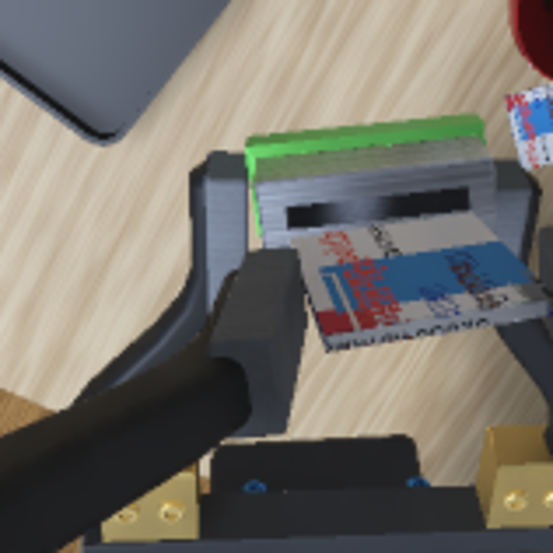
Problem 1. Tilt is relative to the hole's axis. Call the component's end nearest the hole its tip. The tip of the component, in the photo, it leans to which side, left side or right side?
left
